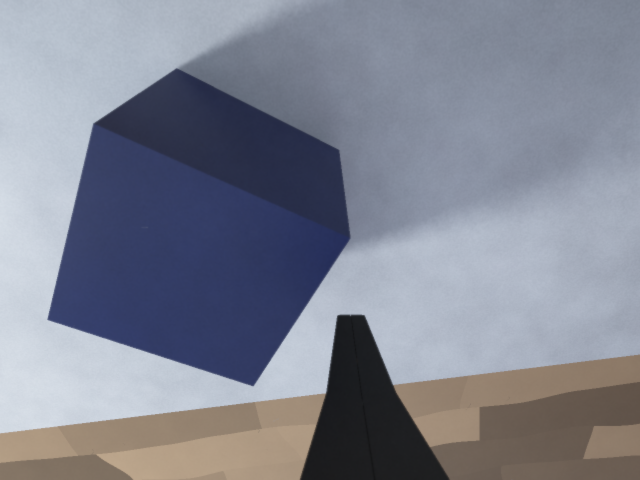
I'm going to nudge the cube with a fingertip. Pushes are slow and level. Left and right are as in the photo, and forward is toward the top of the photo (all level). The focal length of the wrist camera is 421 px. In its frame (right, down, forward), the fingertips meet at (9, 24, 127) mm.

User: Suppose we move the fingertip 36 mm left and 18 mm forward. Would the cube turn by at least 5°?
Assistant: No.
